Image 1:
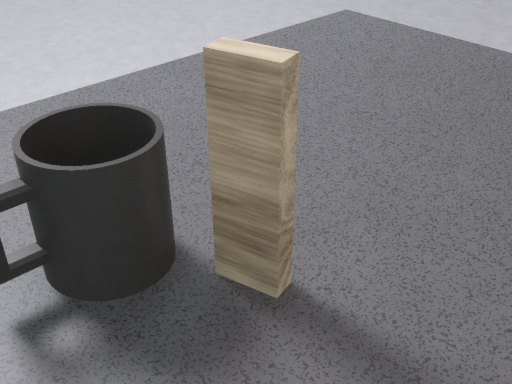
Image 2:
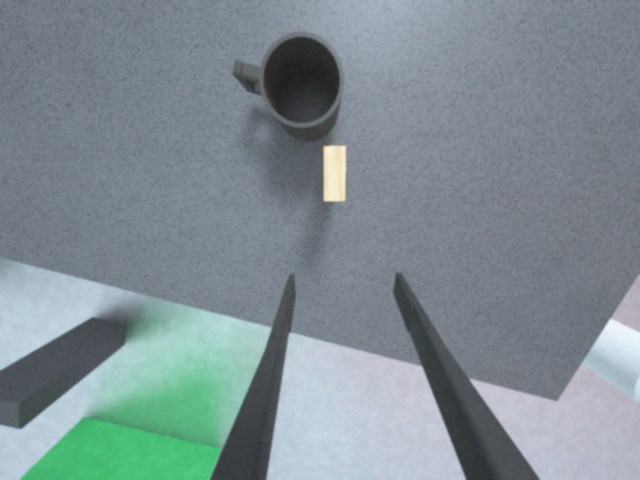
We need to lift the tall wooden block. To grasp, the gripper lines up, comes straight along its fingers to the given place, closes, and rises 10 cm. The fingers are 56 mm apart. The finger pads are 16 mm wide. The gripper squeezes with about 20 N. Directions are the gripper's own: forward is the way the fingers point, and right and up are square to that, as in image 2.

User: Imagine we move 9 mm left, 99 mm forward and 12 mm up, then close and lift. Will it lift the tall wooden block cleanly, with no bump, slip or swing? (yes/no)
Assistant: yes

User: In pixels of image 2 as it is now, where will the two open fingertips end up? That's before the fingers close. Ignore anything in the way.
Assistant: (295, 203) and (357, 202)

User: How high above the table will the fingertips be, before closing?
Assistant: 83 mm

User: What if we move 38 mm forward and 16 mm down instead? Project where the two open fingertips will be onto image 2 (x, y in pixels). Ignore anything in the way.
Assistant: (302, 268) and (378, 266)

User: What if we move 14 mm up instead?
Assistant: (293, 264) and (397, 262)

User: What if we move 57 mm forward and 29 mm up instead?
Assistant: (300, 201) and (378, 199)

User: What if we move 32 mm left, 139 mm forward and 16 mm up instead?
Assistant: (277, 187) and (331, 186)
